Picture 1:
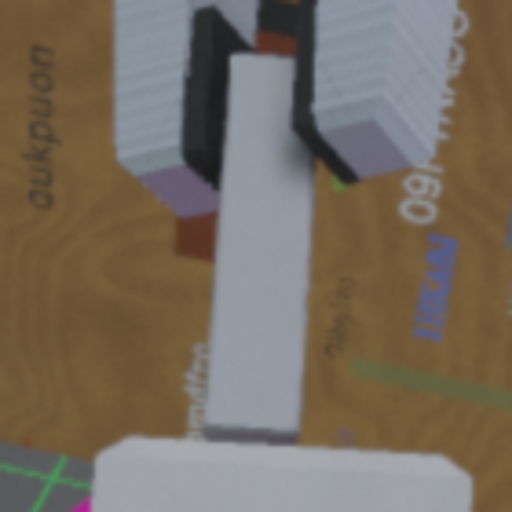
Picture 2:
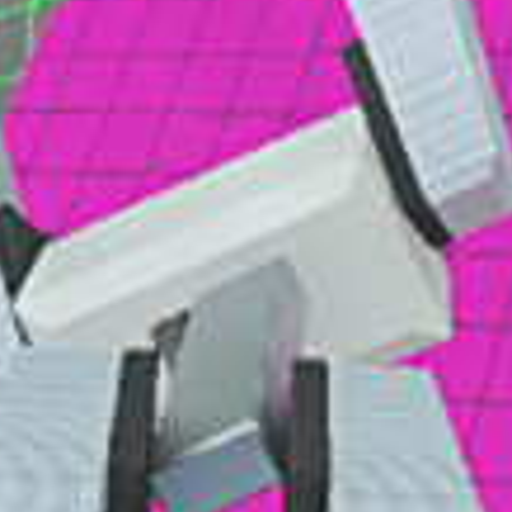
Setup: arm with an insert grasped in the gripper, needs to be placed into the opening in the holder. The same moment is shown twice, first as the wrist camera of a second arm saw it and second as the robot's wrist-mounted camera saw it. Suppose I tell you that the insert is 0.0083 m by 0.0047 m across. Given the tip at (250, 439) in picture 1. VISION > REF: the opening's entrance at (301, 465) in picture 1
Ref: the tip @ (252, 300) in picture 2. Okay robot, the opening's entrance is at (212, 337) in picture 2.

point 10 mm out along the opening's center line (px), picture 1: (307, 356)
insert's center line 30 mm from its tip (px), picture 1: (272, 121)
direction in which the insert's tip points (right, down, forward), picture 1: [-0.05, 0.97, -0.26]
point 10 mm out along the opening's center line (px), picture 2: (201, 380)
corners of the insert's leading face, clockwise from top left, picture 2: (198, 299), (283, 258), (306, 301), (221, 342)
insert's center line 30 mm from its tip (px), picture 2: (221, 445)
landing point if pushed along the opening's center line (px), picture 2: (253, 294)
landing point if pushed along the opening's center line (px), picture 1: (249, 456)
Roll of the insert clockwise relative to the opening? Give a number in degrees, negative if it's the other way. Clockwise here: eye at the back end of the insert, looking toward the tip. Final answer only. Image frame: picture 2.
-2
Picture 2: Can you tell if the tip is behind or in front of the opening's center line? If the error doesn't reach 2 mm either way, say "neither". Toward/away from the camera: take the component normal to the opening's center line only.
in front
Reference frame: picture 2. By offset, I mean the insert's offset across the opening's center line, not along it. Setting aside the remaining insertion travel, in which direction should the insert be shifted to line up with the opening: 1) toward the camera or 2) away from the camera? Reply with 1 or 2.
2
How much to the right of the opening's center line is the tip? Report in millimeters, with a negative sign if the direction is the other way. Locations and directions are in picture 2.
2.3
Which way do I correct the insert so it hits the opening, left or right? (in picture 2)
left
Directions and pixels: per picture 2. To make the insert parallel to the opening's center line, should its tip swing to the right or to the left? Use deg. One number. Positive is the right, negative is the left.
0
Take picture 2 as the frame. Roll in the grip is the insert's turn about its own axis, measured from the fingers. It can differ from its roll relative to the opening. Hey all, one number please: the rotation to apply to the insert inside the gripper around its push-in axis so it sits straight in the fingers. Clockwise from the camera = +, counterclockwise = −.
31°
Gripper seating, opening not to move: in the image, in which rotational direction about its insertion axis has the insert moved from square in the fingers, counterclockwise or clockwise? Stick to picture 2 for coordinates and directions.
Counterclockwise
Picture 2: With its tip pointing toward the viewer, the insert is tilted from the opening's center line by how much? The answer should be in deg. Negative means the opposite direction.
0
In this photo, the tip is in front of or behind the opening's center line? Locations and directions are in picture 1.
in front
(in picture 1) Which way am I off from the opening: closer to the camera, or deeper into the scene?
Closer to the camera.
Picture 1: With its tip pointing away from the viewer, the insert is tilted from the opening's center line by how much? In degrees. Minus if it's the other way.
-1
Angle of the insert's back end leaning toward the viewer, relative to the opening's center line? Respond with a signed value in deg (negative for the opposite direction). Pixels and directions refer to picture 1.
-1
